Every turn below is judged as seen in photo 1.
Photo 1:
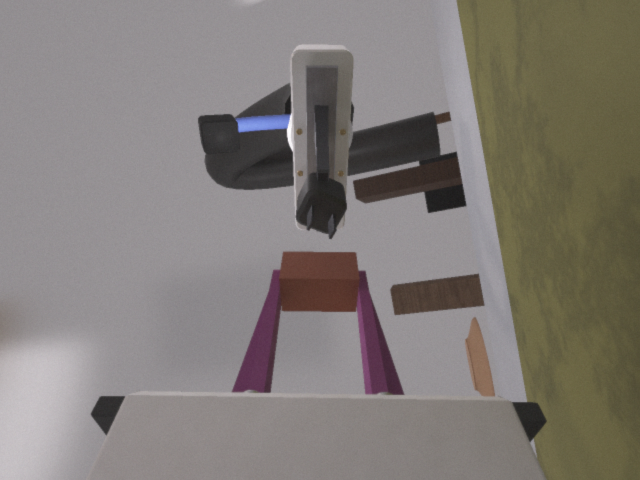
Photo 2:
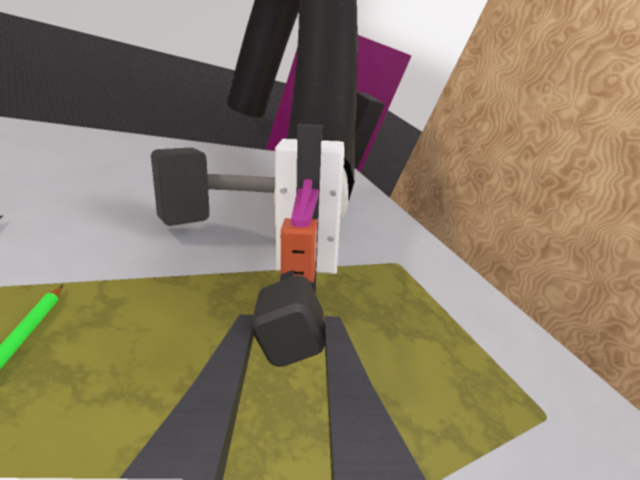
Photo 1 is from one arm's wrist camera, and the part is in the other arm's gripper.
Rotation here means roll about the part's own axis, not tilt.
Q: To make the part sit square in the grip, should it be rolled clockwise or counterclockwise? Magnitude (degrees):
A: 24 degrees counterclockwise
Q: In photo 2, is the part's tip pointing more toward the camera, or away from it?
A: Away
